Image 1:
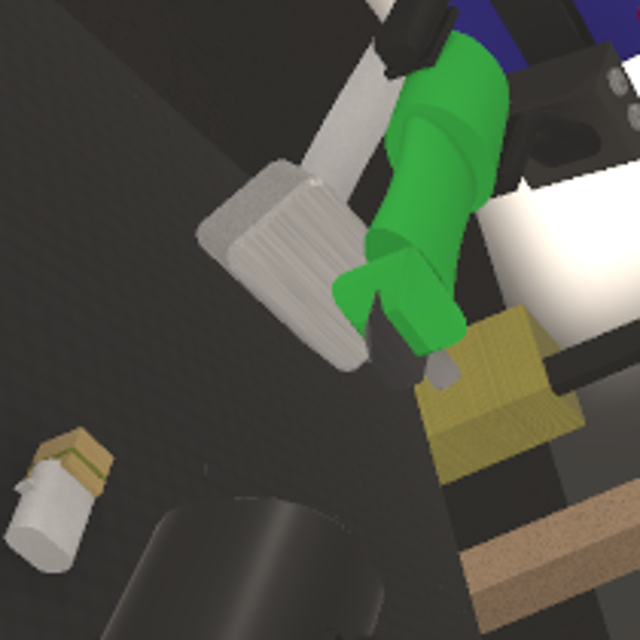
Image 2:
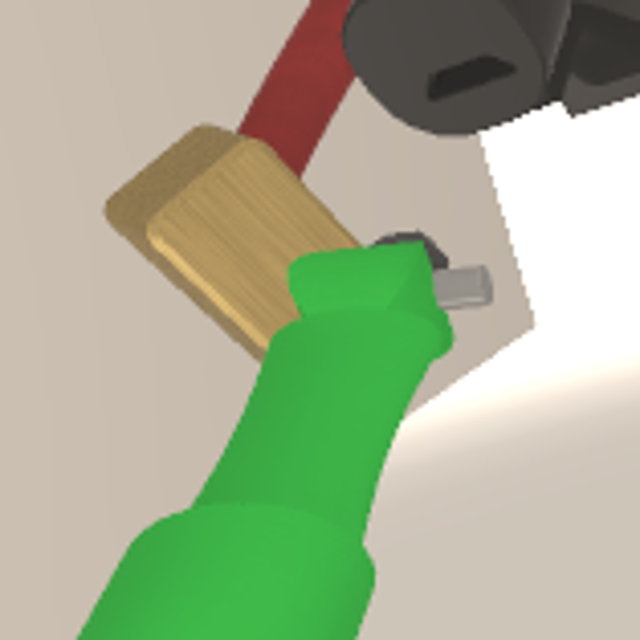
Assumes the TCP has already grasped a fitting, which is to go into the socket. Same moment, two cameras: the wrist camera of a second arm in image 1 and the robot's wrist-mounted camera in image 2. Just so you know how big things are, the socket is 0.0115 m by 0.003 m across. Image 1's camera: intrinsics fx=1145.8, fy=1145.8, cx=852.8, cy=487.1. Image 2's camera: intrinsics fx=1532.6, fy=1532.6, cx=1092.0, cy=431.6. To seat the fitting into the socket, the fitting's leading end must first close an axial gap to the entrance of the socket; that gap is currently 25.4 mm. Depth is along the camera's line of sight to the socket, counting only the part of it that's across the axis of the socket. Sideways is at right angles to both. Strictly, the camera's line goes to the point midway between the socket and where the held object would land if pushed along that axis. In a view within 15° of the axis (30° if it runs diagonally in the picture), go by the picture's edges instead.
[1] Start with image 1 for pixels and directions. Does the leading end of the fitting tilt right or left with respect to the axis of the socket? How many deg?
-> Right, 3 degrees
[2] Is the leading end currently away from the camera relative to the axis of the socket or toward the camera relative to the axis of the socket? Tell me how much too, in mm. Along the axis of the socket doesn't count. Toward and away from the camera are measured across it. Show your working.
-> Image 1: leading end at (383, 375), socket at (304, 568)
Image 2: leading end at (404, 237), socket at (466, 76)
Let g be the gap along the axis, d the offset away from image 1's camera, and s the offset to the right in image 1
s ≈ 0.6 mm
In image 1 it looks 23.5 mm out along the axis: 0.83 g - 0.56 d = 23.5
In image 2 it looks 18.2 mm out along the axis: 0.58 g - 0.81 d + 0.11 s = 18.2
Solving: g = 25.6 mm, d = -4.1 mm
Final answer: Toward, 4.1 mm
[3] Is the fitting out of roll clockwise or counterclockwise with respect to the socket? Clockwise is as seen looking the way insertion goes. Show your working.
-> Across its leading end, its midline runs from (370, 359) to (395, 390)
Matched to the socket, that would run from (376, 358) to (389, 392)
So it's rolled about 16° clockwise
Final answer: Clockwise
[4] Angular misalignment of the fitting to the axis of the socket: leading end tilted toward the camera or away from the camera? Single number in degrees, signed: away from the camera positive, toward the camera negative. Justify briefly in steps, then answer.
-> Leading end at (383, 375)
50 mm back along its center line: (437, 174)
If it were straight, that would be at (469, 139)
The difference has a component of 42.2 px away from the camera
At about 5.58 px/mm, that's 42.2 / 5.58 = 7.6 mm
Its tail end leans asin(7.6 / 50) = 9° that way, so its leading end points toward the camera
Final answer: -9
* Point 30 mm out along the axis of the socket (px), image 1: (378, 370)
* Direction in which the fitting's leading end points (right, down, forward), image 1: [0.14, 0.67, -0.73]
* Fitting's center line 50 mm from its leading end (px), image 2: (267, 539)
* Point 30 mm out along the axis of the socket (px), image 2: (405, 233)
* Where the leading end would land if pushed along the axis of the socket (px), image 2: (455, 105)
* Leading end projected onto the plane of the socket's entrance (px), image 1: (320, 546)
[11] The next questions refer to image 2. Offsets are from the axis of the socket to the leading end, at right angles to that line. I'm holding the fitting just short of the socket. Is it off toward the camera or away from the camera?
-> It's off away from the camera.
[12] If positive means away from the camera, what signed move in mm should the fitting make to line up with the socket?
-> -4.5 mm
